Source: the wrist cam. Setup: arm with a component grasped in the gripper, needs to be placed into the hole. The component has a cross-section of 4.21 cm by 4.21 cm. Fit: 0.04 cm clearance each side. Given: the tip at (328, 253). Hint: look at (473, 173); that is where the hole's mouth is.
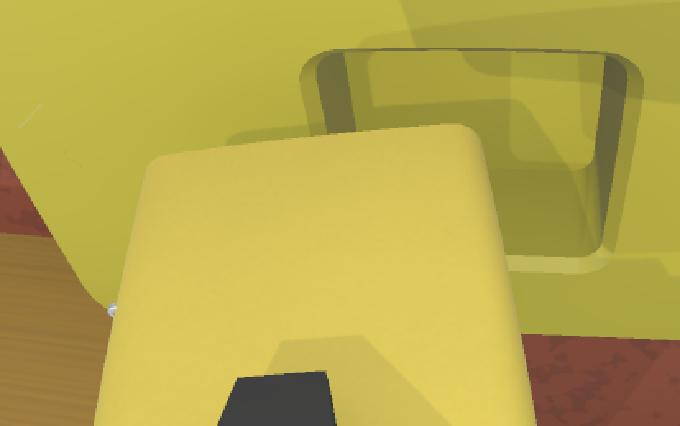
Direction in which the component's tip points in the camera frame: [0.00, -0.82, 0.58]
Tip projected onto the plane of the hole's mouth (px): (342, 165)

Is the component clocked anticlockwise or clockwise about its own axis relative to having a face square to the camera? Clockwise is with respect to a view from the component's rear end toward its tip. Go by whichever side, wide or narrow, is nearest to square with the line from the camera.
Anticlockwise

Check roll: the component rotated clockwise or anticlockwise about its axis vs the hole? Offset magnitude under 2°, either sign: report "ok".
ok

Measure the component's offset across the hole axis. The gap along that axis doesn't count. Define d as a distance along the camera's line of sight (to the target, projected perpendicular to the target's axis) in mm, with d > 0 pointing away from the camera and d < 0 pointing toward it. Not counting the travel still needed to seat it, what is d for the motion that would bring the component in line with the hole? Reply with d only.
-1.3

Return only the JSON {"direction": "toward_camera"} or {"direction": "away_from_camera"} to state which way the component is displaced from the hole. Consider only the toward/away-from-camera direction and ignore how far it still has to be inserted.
{"direction": "away_from_camera"}

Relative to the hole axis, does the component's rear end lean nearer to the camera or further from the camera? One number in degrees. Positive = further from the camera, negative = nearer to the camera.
-6.3

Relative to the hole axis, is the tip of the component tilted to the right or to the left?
Left

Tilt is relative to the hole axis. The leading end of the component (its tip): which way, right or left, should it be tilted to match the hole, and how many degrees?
Right, 7.6°
